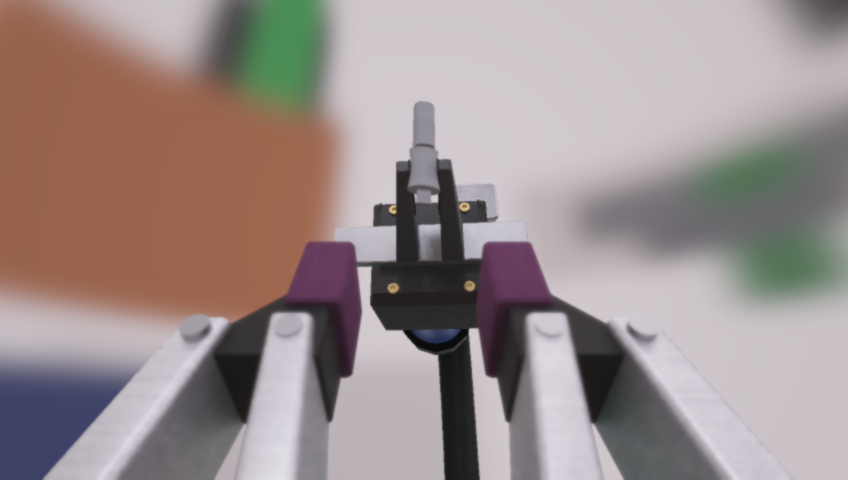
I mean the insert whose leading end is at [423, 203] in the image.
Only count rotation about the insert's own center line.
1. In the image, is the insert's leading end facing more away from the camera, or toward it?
Toward

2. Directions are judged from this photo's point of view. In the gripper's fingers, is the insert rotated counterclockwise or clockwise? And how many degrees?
Clockwise, 10°

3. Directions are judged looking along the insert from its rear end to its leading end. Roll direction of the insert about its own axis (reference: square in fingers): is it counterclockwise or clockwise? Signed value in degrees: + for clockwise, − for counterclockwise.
-10

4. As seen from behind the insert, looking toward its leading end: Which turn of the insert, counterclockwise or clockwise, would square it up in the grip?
Clockwise
